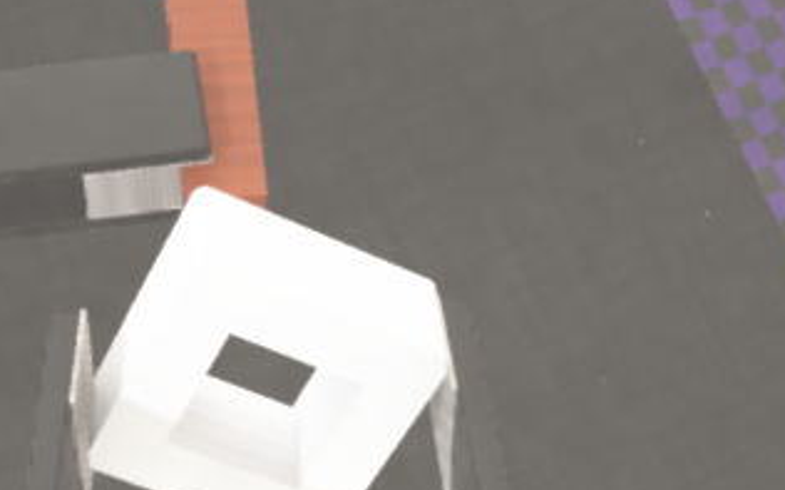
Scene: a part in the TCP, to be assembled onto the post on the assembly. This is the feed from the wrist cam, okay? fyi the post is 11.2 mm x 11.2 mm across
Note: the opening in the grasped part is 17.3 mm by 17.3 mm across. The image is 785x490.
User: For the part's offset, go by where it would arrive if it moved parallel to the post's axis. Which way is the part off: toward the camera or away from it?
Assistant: Toward the camera, 18.1 mm.
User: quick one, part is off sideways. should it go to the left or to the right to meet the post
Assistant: to the left
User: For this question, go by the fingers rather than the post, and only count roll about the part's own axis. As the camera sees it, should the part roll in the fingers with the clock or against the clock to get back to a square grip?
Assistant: against the clock
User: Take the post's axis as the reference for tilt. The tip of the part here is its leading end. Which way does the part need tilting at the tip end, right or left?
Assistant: Left
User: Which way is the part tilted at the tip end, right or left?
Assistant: Right
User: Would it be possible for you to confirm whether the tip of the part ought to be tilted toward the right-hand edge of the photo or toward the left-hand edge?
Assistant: It ought to be tilted toward the left-hand edge.
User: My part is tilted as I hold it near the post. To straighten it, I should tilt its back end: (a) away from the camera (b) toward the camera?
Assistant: a
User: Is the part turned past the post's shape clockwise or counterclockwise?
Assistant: clockwise
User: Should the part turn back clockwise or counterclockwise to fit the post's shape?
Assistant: counterclockwise
